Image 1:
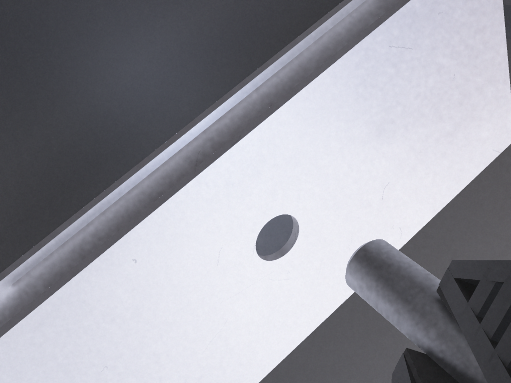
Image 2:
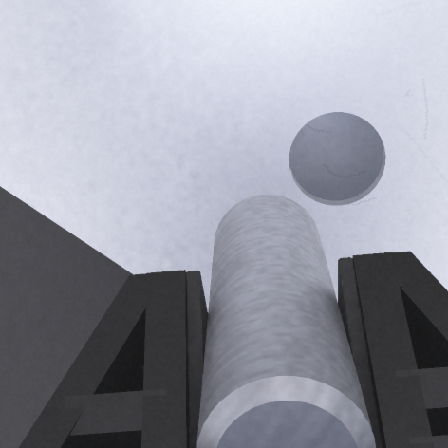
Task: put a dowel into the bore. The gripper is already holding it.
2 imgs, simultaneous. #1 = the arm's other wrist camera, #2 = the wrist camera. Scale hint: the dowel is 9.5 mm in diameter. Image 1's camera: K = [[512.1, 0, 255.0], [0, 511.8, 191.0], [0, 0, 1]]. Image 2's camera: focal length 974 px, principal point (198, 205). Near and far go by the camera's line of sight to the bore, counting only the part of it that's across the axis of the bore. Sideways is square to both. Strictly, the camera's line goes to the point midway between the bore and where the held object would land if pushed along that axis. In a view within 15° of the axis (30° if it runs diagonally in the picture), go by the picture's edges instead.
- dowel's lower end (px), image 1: (364, 261)
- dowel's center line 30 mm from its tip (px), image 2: (279, 389)
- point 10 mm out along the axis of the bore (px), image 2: (343, 181)
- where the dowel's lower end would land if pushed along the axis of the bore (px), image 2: (267, 181)
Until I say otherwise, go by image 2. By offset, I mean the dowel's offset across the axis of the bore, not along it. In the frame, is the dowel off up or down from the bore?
down
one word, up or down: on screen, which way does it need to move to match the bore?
up
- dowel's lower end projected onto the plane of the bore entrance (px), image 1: (284, 201)
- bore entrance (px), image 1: (277, 237)
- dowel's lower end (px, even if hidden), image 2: (266, 242)
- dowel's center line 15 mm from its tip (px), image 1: (436, 318)
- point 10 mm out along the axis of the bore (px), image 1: (308, 263)
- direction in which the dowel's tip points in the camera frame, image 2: [0.04, -0.26, 0.96]
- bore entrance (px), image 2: (337, 159)
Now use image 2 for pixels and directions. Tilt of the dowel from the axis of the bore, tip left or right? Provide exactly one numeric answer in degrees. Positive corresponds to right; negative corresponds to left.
-2
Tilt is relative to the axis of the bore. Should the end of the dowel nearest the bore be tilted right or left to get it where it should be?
right
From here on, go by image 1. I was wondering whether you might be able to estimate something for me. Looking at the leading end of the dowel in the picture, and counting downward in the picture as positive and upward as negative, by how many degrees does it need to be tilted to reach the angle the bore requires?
+2°
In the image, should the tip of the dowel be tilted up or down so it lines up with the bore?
down
